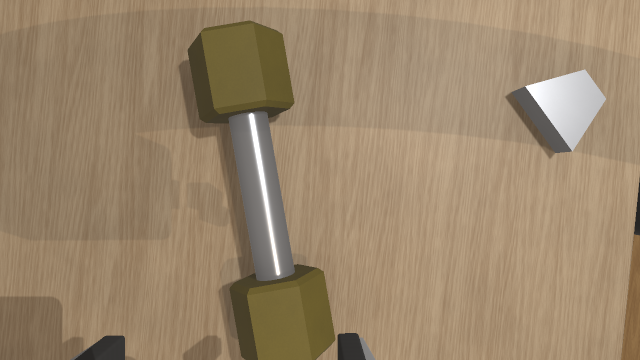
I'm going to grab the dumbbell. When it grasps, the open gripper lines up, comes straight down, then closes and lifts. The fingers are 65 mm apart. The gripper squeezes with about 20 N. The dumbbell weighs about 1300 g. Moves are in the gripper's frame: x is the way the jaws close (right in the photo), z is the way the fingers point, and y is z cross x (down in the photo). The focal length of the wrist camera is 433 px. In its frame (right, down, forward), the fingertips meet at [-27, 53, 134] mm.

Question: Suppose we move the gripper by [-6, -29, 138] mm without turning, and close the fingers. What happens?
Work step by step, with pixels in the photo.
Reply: Open fingertips: [210, 218] and [314, 217]
Their height above the table: 23 mm
Way in: clear.
The fingers overlap it by 15 mm from their tips.
Width at the pads: 25 mm
Once gripped, the pads press on it about 10° from head-on.
Weight: about 1300 g
Center of mass: [261, 195], 15 mm horizontally from the middle of where it's gripped
That's more twist than the pads can resist.
Answer: It swings in the fingers, since they grip too far from its center of mass.
